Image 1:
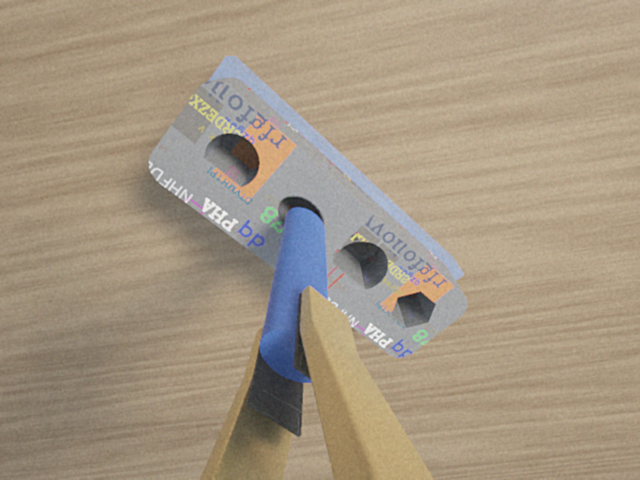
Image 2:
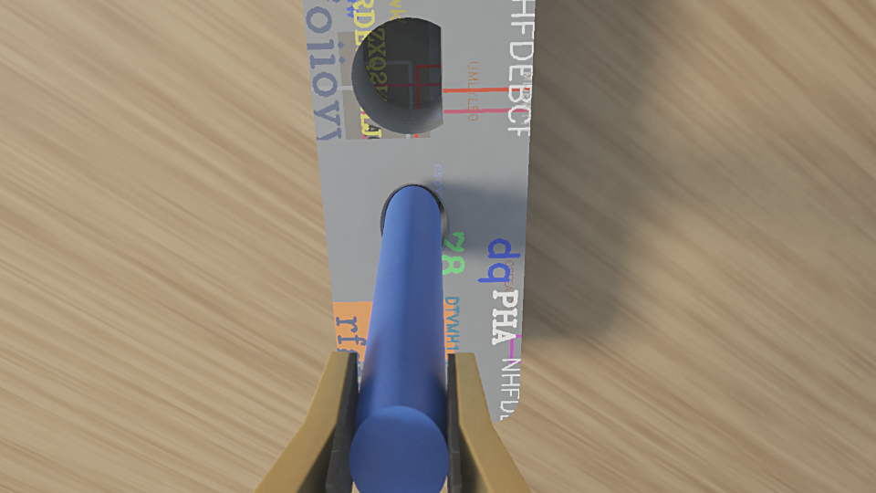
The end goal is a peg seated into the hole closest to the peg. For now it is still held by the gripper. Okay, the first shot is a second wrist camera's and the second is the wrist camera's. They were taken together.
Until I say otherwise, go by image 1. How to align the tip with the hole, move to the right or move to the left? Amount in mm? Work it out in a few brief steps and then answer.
Tip at [305, 225], hole at [300, 217]
Gap along the axis ≈ 6.7 mm
Pushed straight in, it lands at [305, 221]
Its miss has a component of 5.9 px to the right
Scale that way ≈ 1.68 px/mm
Offset = 5.9 / 1.68 = 3.5 mm
Answer: 3.5 mm left

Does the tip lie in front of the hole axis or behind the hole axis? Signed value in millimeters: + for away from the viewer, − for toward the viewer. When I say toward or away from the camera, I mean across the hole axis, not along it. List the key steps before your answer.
Image 1: tip at [305, 225], hole at [300, 217]
Image 2: tip at [413, 223], hole at [415, 226]
Let g be the gap along the axis, d the offset away from image 1's camera, and s the offset to the right in image 1
s ≈ 3.5 mm
In image 1 it looks 4.5 mm out along the axis: 0.38 g + 0.92 d - 0.02 s = 4.5
In image 2 it looks -1.0 mm out along the axis: 0.41 g - 0.6 d - 0.69 s = -1.0
Solving: g = 6.7 mm, d = 2.2 mm
Answer: 2.2
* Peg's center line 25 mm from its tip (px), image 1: [304, 244]
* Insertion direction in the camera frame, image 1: [0.00, -0.43, 0.90]
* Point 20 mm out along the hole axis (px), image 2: [413, 253]
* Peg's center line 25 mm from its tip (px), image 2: [411, 258]
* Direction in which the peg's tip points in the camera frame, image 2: [0.00, -0.43, 0.90]
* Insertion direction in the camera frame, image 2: [0.00, -0.43, 0.90]
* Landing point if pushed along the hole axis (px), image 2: [413, 215]

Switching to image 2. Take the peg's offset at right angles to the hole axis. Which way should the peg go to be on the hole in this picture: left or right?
right

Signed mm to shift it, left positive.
-0.7 mm
